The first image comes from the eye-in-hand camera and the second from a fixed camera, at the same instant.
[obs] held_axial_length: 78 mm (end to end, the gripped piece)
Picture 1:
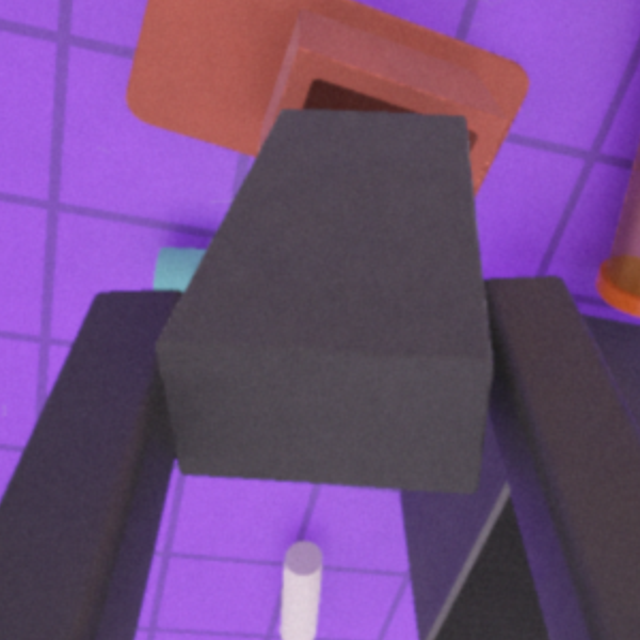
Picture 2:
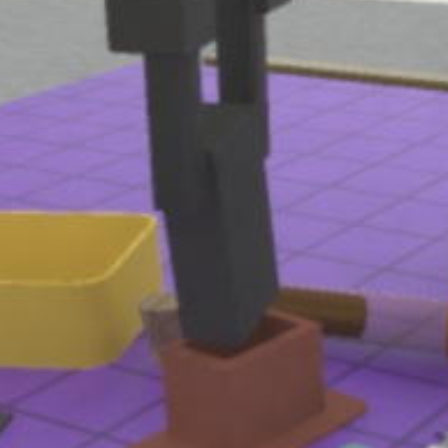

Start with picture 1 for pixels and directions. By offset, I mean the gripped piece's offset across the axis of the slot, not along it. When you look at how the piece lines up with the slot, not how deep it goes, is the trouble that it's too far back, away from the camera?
No

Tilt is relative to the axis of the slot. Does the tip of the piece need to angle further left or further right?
Further left

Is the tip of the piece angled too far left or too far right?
Too far right

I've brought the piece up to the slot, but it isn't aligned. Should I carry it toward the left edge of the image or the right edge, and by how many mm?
The right edge, 2.1 mm

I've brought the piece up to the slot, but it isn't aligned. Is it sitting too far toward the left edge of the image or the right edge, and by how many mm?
The left edge, 2.1 mm

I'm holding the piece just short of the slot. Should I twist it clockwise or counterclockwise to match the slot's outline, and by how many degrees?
Clockwise, 21 degrees.

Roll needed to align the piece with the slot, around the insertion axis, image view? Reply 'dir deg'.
cw 21
